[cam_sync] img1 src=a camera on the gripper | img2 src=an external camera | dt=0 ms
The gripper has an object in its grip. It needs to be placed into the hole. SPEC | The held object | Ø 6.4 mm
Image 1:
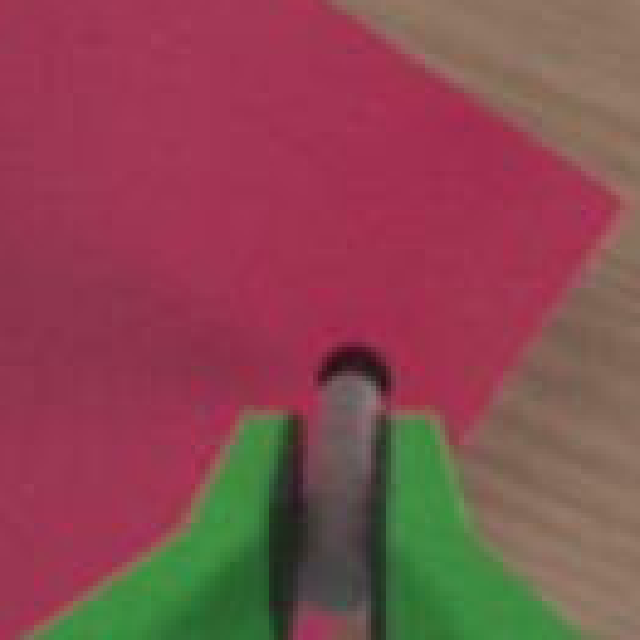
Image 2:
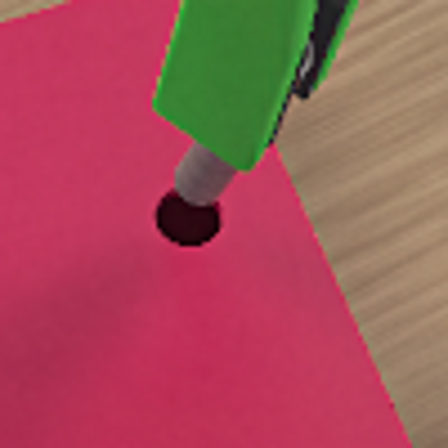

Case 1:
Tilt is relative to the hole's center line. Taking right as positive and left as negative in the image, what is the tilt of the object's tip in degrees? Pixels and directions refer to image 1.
-2°
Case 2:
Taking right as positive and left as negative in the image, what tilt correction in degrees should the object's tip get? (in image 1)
2°
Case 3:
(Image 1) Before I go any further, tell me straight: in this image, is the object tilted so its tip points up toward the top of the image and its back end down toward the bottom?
Yes
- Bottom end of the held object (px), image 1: (350,401)
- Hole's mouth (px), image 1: (353,380)
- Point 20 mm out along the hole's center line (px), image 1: (339,418)
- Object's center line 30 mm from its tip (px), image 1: (337,534)
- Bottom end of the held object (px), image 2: (199,180)
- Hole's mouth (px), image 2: (188,216)
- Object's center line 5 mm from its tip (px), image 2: (210,164)
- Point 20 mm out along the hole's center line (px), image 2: (201,137)
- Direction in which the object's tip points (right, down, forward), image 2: [-0.26, 0.48, 0.84]
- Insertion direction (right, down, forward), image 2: [-0.08, 0.57, 0.82]
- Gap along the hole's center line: 9.3 mm
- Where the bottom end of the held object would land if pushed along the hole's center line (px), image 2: (193,216)
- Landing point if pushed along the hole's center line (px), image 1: (356,385)
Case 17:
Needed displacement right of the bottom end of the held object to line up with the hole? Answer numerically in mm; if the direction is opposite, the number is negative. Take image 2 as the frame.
-0.6
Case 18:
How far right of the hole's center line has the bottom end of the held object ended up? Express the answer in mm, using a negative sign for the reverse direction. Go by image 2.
0.6
